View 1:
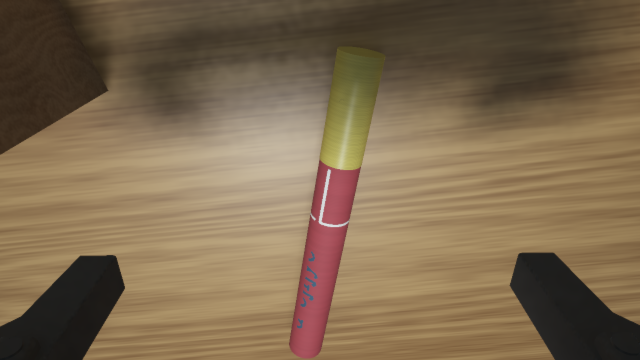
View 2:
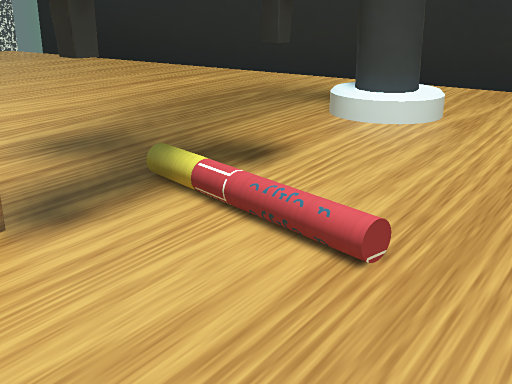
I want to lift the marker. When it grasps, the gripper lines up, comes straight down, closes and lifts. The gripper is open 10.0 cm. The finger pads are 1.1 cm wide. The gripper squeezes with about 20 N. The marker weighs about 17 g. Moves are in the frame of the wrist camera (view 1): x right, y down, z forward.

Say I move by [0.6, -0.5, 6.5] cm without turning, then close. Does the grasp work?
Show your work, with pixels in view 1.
Open fingertips: [212, 225] and [455, 223]
Their height above the table: 0.7 cm
Way in: clear.
The fingers overlap it by 0.9 cm from their tips.
Width at the pads: 1.6 cm
Once gripped, the pads press on it about 5° from head-on.
Weight: about 17 g
Center of mass: [328, 225], 0.1 cm horizontally from the middle of where it's gripped
The pads can hold that.
Answer: Yes
